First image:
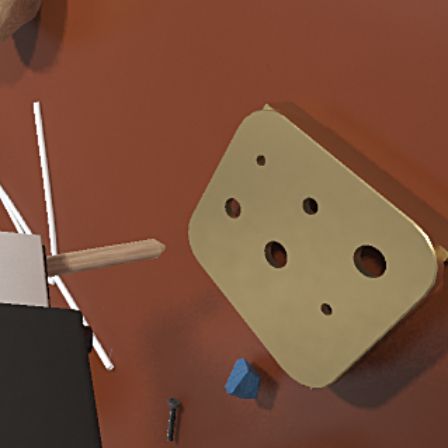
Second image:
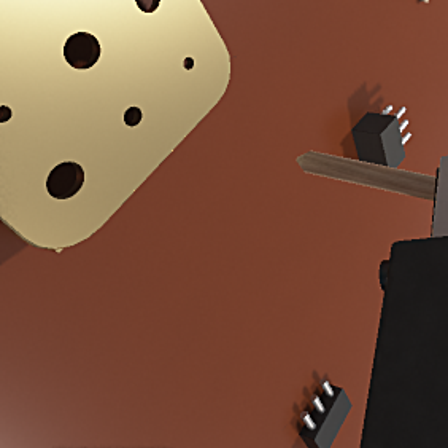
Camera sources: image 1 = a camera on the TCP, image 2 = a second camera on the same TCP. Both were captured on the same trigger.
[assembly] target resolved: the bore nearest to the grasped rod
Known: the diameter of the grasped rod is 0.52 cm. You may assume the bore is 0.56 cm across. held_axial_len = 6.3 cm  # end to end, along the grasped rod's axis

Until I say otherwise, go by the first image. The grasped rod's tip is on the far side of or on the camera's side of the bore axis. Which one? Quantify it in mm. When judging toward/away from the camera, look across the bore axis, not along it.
Camera's side, 2.7 mm

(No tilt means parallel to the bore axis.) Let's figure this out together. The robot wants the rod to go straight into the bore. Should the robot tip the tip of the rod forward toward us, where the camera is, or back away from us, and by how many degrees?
Forward toward us, 2 degrees.
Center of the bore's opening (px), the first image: [310, 206]
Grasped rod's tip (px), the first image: [163, 246]
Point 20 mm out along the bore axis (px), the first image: [262, 215]
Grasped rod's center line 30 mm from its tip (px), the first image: [68, 263]
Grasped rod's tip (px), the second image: [298, 159]
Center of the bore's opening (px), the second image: [132, 116]
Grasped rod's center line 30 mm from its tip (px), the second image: [409, 183]
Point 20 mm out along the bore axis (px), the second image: [186, 125]
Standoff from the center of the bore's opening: 59.4 mm
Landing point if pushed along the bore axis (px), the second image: [121, 127]
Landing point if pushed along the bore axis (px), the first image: [320, 215]

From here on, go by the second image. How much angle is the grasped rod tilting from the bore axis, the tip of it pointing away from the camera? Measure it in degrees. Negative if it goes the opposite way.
-2

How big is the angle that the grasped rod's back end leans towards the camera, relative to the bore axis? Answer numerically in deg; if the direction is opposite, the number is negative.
-2

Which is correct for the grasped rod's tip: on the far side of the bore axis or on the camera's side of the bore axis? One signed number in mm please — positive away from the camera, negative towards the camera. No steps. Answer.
-2.4

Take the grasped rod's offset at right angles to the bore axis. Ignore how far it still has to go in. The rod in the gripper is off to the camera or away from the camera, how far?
To the camera, 2.4 mm.
